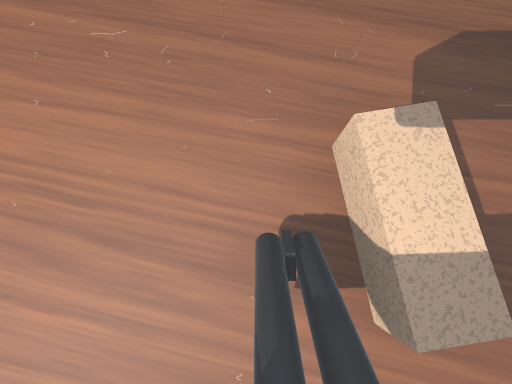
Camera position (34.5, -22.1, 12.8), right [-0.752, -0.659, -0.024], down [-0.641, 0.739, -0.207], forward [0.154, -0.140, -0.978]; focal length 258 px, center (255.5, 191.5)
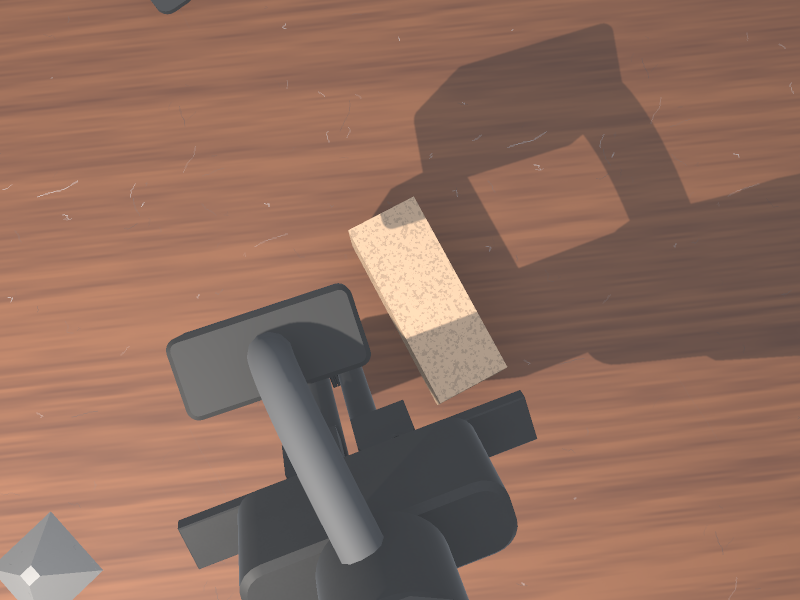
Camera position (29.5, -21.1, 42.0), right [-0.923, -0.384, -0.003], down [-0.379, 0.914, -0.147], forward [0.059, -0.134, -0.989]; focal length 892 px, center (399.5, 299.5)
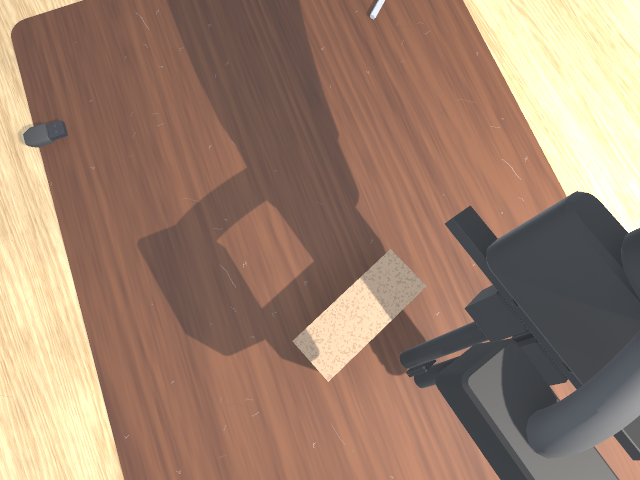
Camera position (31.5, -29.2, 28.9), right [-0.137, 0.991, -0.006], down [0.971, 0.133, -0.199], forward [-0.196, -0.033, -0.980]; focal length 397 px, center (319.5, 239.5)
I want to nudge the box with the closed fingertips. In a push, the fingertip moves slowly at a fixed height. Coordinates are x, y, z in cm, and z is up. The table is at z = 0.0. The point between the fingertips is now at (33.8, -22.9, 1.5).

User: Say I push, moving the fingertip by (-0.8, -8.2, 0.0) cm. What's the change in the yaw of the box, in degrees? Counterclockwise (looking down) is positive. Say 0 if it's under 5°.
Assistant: -42
